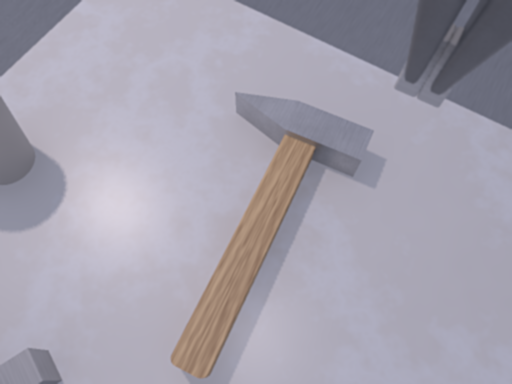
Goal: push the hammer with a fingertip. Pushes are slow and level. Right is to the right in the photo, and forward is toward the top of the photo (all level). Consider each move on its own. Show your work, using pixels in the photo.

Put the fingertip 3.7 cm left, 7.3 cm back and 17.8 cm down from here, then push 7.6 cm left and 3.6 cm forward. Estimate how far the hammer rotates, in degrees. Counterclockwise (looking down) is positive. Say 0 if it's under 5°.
Center of mass: (305, 143)
Path: (285, 340) to (178, 287)
Looking along the push, its line passes 15.1 cm left of the center of mass.
Pushing on the left turns it clockwise.
Answer: -19

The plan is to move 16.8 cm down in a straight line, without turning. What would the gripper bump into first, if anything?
Path of the gripper's tip: (419, 91) to (333, 233)
Height above the table: 19.7 cm to 2.9 cm
Nothing is in the way.
Answer: Nothing
